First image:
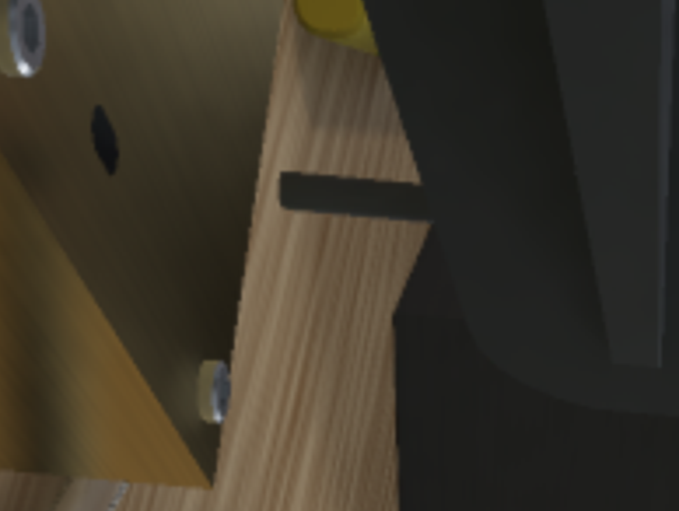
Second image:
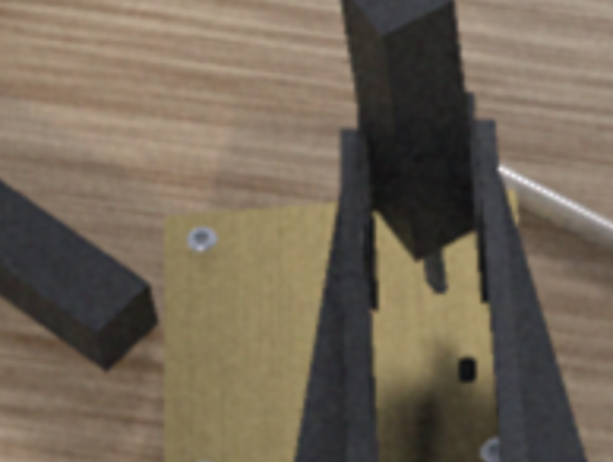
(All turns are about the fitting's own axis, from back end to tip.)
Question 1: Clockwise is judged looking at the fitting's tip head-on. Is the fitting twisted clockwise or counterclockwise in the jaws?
Clockwise
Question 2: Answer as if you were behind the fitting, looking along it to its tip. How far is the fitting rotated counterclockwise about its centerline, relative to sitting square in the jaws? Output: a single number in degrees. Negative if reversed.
28
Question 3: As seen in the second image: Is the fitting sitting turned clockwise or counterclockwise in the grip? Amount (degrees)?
Counterclockwise, 28 deg
